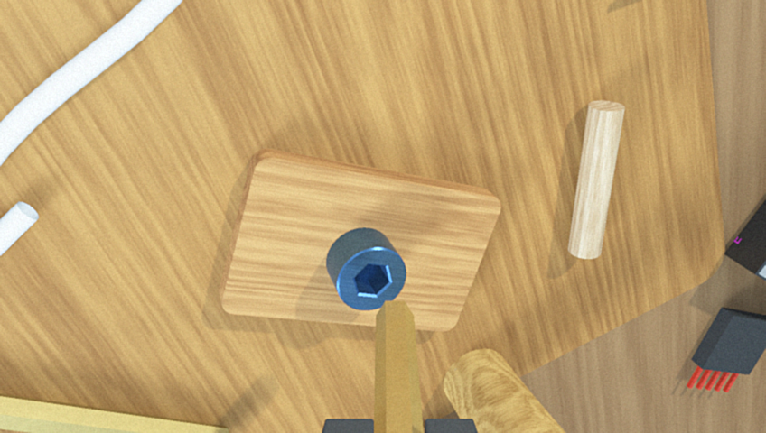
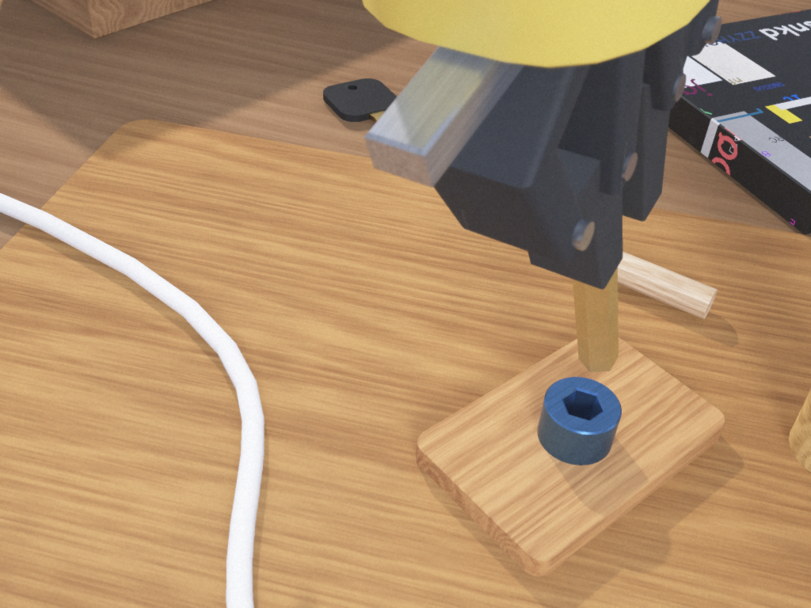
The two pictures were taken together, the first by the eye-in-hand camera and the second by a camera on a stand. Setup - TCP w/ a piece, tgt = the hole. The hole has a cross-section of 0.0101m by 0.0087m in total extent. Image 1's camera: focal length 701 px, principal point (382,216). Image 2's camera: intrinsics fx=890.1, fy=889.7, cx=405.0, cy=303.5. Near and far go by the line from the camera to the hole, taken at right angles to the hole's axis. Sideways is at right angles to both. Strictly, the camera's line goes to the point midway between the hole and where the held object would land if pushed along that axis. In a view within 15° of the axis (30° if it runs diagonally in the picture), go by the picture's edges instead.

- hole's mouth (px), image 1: (372,280)
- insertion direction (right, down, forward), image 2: [-0.05, 0.75, 0.66]
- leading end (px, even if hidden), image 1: (394,314)

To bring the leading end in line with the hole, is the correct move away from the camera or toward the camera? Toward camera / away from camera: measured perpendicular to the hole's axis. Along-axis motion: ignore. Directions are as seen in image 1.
toward

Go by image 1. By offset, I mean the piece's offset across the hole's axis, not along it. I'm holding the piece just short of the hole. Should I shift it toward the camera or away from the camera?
I should shift it toward the camera.
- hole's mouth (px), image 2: (583,403)

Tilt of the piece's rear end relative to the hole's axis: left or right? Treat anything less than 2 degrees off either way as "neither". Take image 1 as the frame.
left

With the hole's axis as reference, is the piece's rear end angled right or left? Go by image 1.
left
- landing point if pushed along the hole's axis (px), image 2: (586,402)
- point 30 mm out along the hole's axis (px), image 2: (607,312)
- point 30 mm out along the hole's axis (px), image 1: (413,348)
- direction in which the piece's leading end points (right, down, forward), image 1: [0.00, -0.37, 0.93]

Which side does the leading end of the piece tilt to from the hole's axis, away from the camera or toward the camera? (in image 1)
away

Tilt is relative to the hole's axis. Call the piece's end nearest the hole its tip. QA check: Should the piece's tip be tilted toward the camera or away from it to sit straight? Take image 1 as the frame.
The tip should be tilted 13° toward the camera.
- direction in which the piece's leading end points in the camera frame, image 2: [0.20, 0.58, 0.79]
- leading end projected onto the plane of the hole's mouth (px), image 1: (375,281)

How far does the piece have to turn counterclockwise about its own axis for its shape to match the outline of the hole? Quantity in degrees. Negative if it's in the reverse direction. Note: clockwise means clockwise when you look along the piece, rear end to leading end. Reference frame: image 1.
-17
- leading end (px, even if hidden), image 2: (598,358)
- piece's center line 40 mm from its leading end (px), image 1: (398,420)
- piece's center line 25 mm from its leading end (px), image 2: (595,296)

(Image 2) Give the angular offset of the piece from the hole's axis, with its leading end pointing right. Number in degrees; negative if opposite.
9

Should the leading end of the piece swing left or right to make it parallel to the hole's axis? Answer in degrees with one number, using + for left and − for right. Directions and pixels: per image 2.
9

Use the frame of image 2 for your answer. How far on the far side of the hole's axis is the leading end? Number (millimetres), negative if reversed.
0.6
